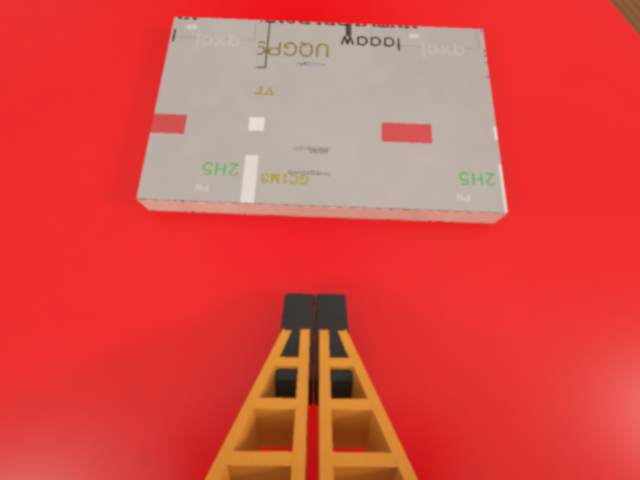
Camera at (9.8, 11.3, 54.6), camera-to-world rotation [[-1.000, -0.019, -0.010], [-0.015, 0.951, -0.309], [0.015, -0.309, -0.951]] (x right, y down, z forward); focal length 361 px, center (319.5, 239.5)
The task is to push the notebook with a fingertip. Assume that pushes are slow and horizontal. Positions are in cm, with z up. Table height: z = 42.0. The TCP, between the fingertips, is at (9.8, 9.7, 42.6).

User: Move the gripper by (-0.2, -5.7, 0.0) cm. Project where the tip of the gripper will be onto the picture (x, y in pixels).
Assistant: (323, 155)

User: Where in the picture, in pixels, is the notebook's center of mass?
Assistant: (325, 115)

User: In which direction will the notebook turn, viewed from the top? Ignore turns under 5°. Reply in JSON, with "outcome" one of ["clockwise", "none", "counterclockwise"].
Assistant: {"outcome": "none"}
